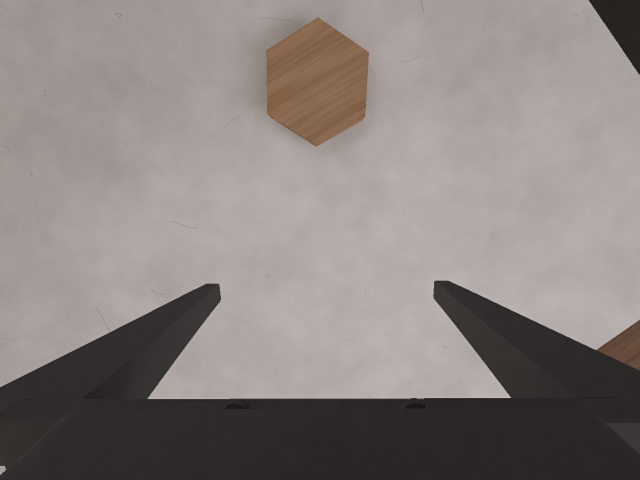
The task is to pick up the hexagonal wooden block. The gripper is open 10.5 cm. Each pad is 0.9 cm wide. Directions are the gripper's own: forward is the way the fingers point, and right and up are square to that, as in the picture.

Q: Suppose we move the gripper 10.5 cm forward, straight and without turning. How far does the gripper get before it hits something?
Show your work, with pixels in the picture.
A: Path of the gripper's tip: (325, 290) to (326, 241)
Height above the table: 9.4 cm to -1.1 cm
After 9.5 cm, a finger hits the table at (396, 238).
Answer: About 9.5 cm

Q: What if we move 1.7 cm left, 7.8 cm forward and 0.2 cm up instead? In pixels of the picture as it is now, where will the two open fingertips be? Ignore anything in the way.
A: (234, 249) and (372, 246)

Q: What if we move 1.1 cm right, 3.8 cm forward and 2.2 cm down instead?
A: (262, 298) and (426, 296)

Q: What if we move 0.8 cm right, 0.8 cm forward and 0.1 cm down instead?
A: (241, 286) and (444, 284)

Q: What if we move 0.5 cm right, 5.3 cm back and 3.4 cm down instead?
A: (186, 445) and (500, 446)
